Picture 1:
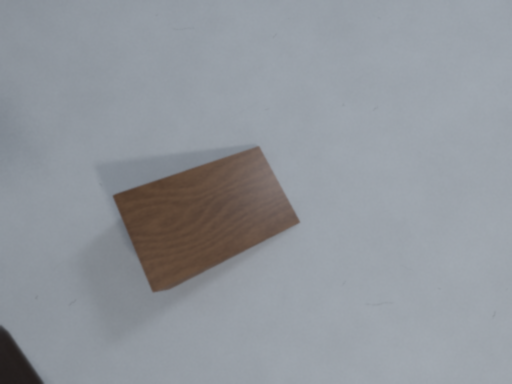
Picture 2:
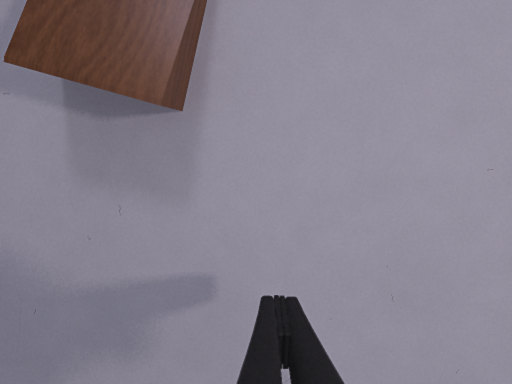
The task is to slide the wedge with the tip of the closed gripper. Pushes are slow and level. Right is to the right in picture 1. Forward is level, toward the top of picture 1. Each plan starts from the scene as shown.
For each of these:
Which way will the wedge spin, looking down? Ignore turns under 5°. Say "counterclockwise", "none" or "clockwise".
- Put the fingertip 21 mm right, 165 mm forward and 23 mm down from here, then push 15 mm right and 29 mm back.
none
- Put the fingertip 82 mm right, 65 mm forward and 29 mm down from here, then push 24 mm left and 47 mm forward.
counterclockwise
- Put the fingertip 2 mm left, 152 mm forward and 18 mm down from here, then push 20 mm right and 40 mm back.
counterclockwise
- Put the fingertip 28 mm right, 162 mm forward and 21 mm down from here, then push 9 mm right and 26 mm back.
none
